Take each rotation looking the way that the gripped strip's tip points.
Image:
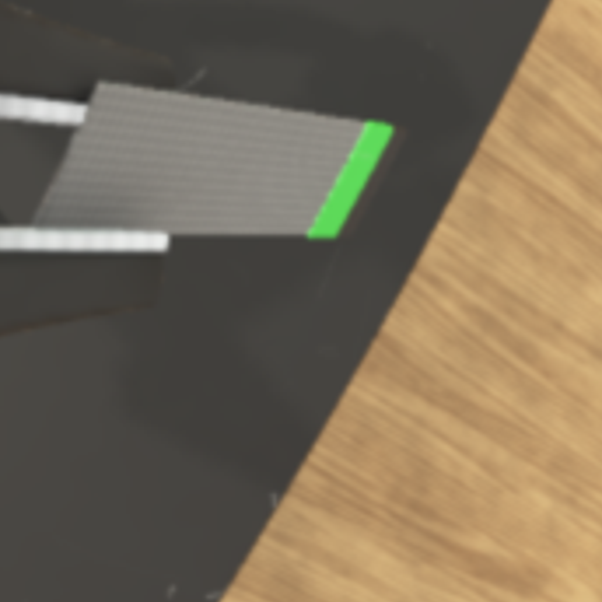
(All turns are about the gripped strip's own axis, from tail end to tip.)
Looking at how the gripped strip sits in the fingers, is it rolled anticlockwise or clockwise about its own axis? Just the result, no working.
Clockwise
